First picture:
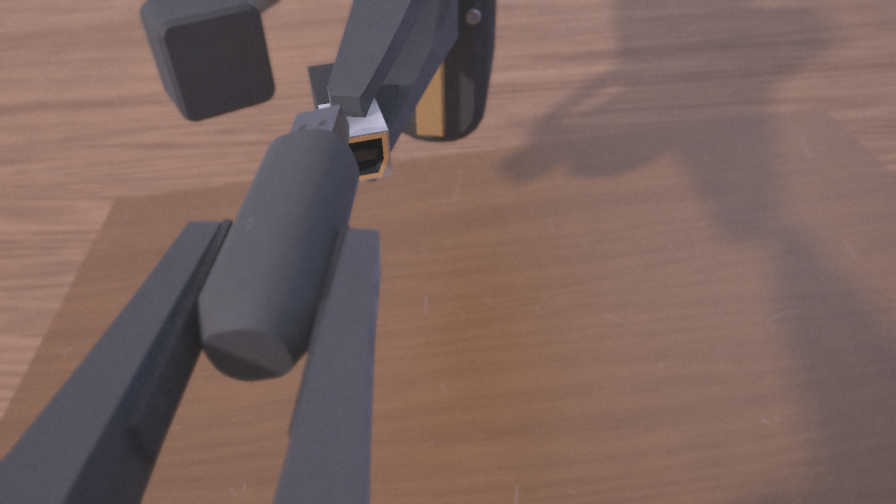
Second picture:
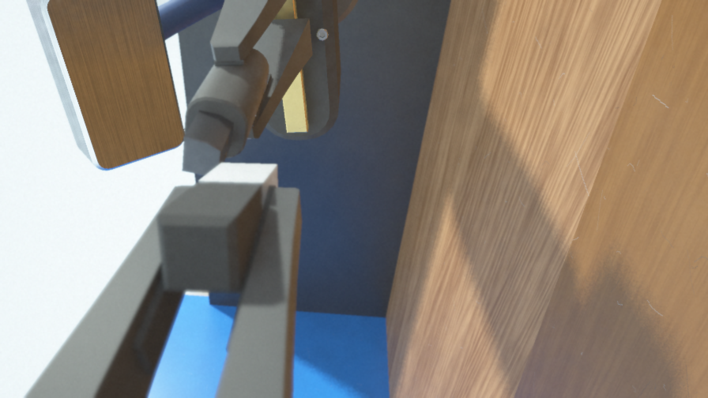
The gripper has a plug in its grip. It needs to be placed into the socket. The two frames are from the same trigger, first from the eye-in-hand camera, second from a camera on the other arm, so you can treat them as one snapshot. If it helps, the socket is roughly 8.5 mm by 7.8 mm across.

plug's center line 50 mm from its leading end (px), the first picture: (250, 349)
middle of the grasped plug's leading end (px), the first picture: (327, 126)
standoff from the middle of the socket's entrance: 3 mm
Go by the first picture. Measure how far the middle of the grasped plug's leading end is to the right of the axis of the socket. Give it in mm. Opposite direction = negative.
-4
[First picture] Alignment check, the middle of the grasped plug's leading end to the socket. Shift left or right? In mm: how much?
right, 4 mm
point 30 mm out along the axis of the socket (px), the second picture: (278, 158)
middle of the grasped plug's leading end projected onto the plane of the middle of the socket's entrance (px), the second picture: (196, 162)
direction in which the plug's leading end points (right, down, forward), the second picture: [0.00, 0.58, -0.81]
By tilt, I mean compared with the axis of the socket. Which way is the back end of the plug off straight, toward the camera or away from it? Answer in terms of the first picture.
Toward the camera, by 5°.
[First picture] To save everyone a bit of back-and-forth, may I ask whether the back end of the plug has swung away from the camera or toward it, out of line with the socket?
Toward
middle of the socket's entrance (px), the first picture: (361, 158)
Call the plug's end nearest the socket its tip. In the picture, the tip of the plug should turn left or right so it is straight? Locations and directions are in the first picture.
left
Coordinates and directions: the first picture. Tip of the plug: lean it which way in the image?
Left
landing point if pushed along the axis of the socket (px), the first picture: (324, 117)
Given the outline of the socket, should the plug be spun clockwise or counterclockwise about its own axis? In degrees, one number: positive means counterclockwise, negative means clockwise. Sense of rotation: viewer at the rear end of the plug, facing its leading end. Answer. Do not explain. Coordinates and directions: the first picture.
-13
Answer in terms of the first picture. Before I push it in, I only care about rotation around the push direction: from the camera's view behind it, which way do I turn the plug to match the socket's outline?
Clockwise
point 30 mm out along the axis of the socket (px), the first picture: (397, 264)
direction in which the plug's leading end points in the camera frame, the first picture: [0.03, -0.66, 0.75]
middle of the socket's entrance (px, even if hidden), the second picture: (250, 192)
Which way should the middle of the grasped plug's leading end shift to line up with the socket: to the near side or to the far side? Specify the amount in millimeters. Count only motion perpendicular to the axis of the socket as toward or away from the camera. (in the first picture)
far side, 11 mm
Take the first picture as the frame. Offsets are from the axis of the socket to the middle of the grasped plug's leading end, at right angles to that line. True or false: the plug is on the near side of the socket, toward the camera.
True
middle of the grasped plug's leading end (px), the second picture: (201, 158)
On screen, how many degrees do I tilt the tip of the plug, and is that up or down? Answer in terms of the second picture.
19°, up
